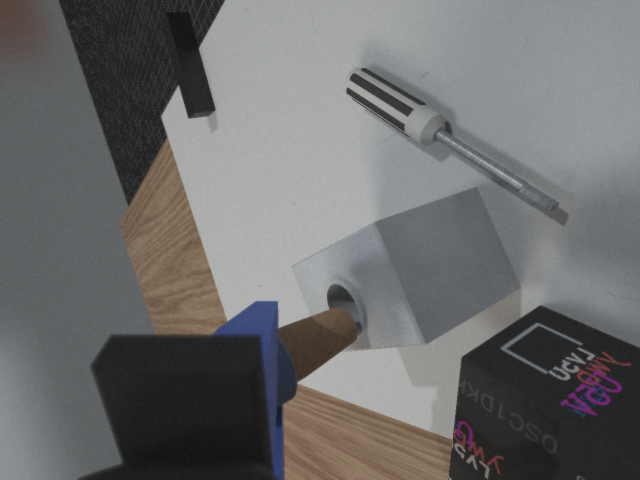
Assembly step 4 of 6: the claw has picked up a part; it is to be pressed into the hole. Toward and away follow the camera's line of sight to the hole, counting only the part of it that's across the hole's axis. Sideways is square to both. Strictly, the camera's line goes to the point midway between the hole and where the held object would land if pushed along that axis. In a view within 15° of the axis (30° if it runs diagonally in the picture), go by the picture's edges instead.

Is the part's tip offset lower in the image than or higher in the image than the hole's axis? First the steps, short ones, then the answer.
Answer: Leading end at (344, 324), hole at (342, 308)
Gap along the axis ≈ 2.6 mm
Pushed straight in, it lands at (350, 321)
Its miss has a component of 15.4 px down in the image
Scale that way ≈ 3.25 px/mm
Offset = 15.4 / 3.25 = 4.7 mm
=> Lower
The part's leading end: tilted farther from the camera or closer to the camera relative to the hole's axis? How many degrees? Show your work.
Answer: Leading end at (344, 324)
20 mm back along its center line: (291, 352)
If it were straight, that would be at (289, 351)
The difference has a component of 0.9 px closer to the camera
At about 1.37 px/mm, that's 0.9 / 1.37 = 0.7 mm
Its back end leans asin(0.7 / 20) = 2° that way, so its leading end points farther from the camera
=> Farther, 2°
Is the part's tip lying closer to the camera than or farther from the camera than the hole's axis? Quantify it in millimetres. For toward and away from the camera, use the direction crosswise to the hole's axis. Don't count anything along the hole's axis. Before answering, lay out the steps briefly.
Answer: Leading end at (344, 324), hole at (342, 308)
Gap along the axis ≈ 2.6 mm
Pushed straight in, it lands at (350, 321)
Its miss has a component of 1.9 px closer to the camera
Scale that way ≈ 1.65 px/mm
Offset = 1.9 / 1.65 = 1.2 mm
=> Closer, 1.2 mm
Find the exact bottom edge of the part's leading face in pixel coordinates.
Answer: (353, 342)
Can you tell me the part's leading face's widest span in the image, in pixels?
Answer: 39 px
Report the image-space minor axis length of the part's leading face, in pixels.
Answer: 20 px
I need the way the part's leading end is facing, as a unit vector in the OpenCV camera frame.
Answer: [0.78, -0.29, 0.55]
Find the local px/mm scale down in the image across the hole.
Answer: 3.2
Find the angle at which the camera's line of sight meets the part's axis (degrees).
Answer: 58°
